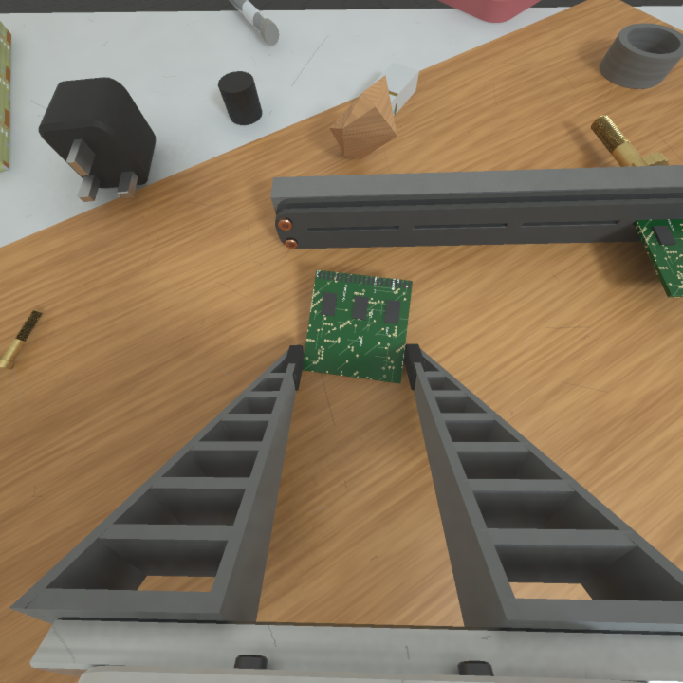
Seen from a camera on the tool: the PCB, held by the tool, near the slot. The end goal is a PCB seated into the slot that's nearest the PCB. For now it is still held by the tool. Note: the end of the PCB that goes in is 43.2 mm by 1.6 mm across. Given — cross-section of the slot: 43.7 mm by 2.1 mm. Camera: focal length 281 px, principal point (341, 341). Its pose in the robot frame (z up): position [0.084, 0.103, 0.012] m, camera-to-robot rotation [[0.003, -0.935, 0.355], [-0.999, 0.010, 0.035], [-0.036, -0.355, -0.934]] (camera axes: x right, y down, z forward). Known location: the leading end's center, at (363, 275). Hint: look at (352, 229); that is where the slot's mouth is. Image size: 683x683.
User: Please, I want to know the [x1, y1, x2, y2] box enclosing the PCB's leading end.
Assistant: [316, 269, 412, 281]
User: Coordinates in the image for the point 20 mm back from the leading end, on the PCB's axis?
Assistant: (358, 319)
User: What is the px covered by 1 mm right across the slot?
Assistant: 2.1
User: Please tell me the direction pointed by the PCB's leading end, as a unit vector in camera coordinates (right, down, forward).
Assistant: [0.13, -0.99, 0.07]
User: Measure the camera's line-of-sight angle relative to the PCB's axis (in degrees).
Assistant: 72°
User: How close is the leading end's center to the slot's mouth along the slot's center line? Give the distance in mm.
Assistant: 26.7 mm
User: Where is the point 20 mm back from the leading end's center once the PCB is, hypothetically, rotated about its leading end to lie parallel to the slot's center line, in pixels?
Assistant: (365, 316)
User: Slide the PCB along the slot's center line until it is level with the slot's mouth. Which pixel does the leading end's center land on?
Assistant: (362, 228)
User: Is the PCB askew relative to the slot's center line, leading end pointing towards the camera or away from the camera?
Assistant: Towards
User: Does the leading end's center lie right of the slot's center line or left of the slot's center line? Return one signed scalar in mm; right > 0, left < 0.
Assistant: 4.8
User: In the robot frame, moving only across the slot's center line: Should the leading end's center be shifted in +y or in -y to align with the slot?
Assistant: +y
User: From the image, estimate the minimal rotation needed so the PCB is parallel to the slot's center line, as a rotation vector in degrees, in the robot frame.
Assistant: [0, 16, 8]
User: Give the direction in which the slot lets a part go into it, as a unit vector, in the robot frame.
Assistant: [1.00, 0.00, 0.00]
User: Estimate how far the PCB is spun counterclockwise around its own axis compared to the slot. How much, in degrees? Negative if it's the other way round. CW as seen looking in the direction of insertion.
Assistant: 0
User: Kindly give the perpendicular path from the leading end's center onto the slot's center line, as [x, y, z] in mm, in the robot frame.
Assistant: [0.0, 4.8, -0.1]
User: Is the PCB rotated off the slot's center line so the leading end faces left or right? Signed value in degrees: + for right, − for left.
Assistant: 9
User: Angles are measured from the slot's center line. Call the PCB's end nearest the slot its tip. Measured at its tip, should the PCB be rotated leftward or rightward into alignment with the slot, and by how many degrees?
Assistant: Leftward, 9°
